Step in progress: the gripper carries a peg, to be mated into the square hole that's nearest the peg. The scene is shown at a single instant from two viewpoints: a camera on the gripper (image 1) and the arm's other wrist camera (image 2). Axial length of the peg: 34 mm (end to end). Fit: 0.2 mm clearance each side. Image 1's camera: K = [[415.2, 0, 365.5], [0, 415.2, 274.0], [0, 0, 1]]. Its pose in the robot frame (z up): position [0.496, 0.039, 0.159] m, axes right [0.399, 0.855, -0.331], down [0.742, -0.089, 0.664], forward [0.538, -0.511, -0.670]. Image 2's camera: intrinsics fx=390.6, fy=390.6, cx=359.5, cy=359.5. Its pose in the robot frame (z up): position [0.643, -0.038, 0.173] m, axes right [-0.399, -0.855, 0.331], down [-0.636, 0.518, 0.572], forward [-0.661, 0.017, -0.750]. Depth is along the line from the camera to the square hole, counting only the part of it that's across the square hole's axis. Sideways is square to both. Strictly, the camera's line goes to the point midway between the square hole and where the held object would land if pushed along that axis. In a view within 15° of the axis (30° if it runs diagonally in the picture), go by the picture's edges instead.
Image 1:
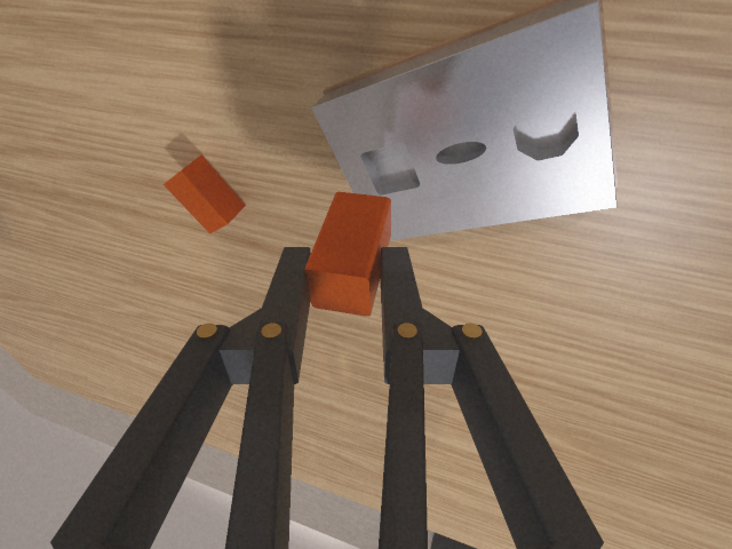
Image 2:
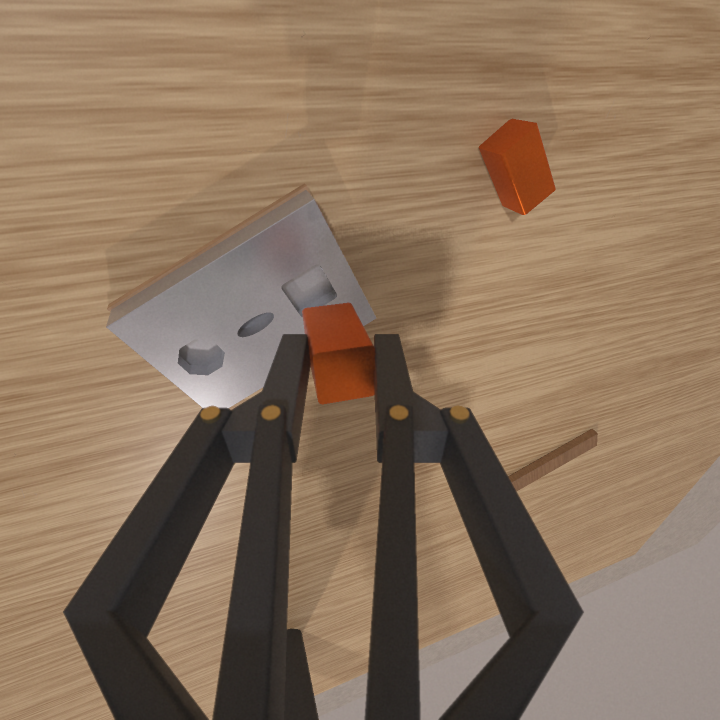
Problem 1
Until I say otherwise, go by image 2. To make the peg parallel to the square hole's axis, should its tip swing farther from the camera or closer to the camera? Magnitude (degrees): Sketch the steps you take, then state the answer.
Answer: Tip at (329, 328)
30 mm back along its center line: (343, 369)
If it were straight, that would be at (354, 375)
The difference has a component of 10.0 px closer to the camera
At about 2.32 px/mm, that's 10.0 / 2.32 = 4.3 mm
Its back end leans asin(4.3 / 30) = 8° that way, so its tip points farther from the camera
=> 8 degrees closer
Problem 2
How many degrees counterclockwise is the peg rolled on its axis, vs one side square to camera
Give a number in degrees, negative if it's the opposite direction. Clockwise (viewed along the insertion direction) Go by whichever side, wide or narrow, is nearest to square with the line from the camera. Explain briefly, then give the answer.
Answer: Across its tip, its midline runs from (304, 331) to (353, 324)
Square to the camera, that would run from (305, 336) to (352, 320)
So it's rolled about 13° clockwise
=> -13
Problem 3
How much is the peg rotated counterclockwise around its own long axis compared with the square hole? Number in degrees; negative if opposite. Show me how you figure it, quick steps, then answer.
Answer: Across its tip, its midline runs from (304, 331) to (353, 324)
Matched to the square hole, that would run from (307, 340) to (350, 315)
So it's rolled about 24° clockwise
=> -24
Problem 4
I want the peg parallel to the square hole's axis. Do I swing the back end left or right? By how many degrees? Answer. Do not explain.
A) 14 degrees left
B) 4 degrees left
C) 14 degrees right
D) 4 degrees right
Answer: D
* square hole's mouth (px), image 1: (390, 170)
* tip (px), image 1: (363, 215)
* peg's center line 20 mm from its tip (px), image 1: (349, 259)
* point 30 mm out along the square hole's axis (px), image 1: (365, 213)
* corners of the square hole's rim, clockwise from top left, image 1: (359, 154), (404, 141), (421, 186), (378, 195)
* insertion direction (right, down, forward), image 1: [0.33, -0.66, 0.67]
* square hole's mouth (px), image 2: (310, 291)
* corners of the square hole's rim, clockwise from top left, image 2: (279, 286), (318, 262), (338, 296), (302, 318)
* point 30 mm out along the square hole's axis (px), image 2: (328, 326)
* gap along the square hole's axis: 31.4 mm
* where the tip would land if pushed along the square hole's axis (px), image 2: (309, 291)
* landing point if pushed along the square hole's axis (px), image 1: (390, 170)
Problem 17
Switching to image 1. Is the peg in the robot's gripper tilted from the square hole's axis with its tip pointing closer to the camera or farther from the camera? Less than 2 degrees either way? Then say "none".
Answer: closer
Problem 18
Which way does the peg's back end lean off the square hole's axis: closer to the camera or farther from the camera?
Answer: farther
